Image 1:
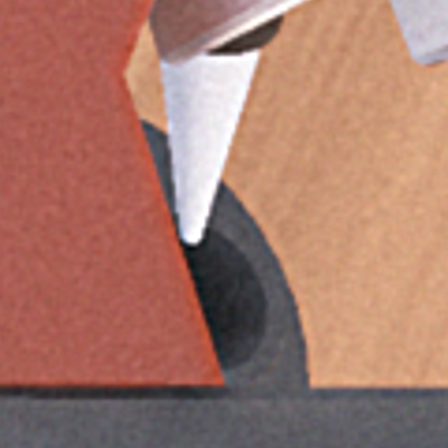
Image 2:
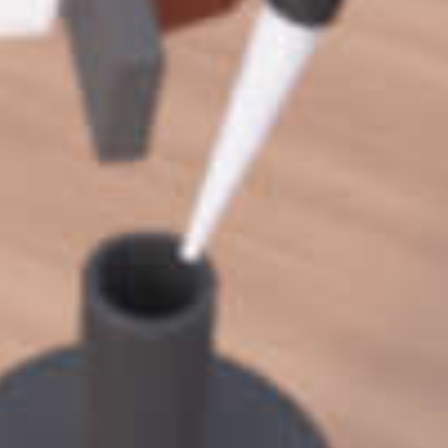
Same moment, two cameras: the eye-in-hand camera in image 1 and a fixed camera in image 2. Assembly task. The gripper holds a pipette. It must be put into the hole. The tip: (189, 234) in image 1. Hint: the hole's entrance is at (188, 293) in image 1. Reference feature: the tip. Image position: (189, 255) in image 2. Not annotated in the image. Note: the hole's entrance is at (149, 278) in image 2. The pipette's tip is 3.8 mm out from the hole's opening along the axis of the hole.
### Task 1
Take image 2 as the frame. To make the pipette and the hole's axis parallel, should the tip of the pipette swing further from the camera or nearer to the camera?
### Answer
Further

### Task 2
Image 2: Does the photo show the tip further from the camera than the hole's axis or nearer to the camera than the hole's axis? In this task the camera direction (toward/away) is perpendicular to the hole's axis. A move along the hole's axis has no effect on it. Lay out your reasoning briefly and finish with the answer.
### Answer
Image 2: tip at (189, 255), hole at (149, 278)
Image 1: tip at (189, 234), hole at (188, 293)
Let g be the gap along the axis, d the offset away from image 2's camera, and s the offset to the right in image 2
s ≈ 4.8 mm
In image 2 it looks 3.3 mm out along the axis: 0.66 g + 0.75 d = 3.3
In image 1 it looks 2.0 mm out along the axis: 0.33 g - 0.87 d + 0.36 s = 2.0
Solving: g = 3.7 mm, d = 1.1 mm
Final answer: Further

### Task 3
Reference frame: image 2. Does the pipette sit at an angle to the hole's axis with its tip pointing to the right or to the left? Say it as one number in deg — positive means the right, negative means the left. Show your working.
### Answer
Tip at (189, 255)
30 mm back along its center line: (273, 63)
If it were straight, that would be at (198, 90)
The difference has a component of 74.2 px to the right
At about 8.27 px/mm, that's 74.2 / 8.27 = 9.0 mm
Its rear end leans asin(9.0 / 30) = 17° that way, so its tip points to the left
Final answer: -17

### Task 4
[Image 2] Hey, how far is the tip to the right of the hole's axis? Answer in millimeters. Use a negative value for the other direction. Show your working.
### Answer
Tip at (189, 255), hole at (149, 278)
Gap along the axis ≈ 3.8 mm
Pushed straight in, it lands at (188, 275)
Its miss has a component of 38.3 px to the right
Scale that way ≈ 7.98 px/mm
Offset = 38.3 / 7.98 = 4.8 mm
Final answer: 4.8
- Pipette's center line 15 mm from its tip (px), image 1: (197, 155)
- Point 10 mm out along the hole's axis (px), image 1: (228, 287)
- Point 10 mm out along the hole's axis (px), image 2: (152, 225)
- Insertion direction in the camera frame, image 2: [0.05, 0.75, 0.66]
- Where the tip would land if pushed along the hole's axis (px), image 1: (175, 238)
